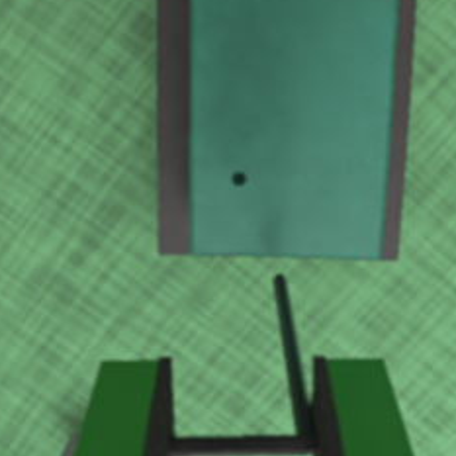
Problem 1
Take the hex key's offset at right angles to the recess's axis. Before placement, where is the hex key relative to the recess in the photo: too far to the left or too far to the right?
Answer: It's too far to the right.
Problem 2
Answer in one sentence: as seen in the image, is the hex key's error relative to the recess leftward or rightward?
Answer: Its error is rightward.
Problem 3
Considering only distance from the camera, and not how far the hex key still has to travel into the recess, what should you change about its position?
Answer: Move it closer to the camera
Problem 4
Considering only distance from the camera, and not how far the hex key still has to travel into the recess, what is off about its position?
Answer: It is too far from the camera
